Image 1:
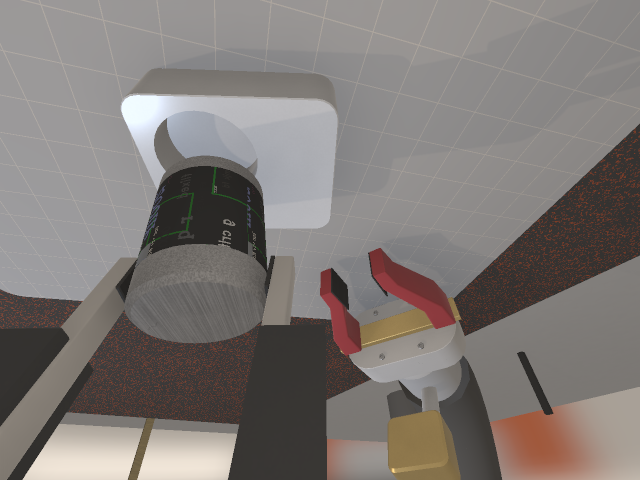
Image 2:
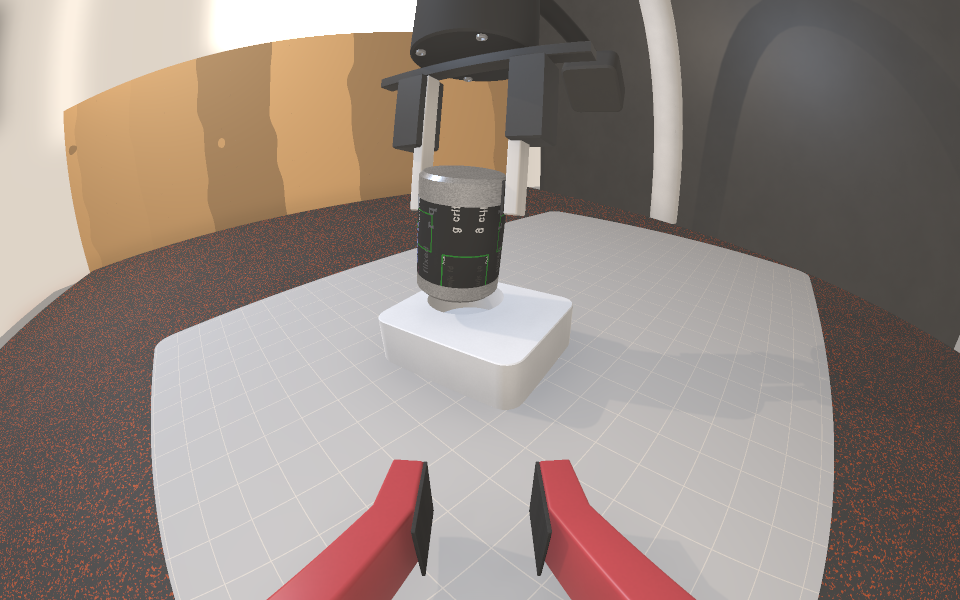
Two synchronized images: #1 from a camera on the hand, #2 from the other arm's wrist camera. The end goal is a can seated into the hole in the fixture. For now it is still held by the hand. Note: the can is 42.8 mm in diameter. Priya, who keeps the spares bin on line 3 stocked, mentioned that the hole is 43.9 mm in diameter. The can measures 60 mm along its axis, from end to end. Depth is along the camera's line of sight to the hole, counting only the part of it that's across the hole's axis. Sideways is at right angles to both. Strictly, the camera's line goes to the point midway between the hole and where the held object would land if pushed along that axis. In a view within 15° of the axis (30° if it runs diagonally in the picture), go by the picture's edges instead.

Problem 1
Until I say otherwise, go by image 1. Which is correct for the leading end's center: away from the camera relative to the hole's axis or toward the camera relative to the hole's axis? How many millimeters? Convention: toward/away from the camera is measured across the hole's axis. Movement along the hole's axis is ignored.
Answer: away, 8.3 mm
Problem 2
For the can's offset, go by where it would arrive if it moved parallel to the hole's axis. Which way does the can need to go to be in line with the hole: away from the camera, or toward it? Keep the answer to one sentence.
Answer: It needs to go toward the camera.
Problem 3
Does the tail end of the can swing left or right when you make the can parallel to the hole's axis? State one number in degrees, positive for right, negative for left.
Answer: -7
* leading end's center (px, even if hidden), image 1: [214, 194]
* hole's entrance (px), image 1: [207, 158]
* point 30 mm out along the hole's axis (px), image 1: [190, 203]
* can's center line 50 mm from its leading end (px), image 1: [204, 289]
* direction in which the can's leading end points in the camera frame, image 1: [-0.18, -0.73, 0.66]
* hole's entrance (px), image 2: [465, 296]
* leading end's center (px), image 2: [457, 284]
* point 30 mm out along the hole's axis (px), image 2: [463, 246]
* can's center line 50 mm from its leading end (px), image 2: [463, 191]
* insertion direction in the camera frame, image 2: [0.03, 0.90, 0.43]
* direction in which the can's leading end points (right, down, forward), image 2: [-0.09, 0.87, 0.49]
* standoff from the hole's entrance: 12.2 mm
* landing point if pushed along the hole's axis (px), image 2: [458, 304]
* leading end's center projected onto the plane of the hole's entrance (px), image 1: [219, 177]
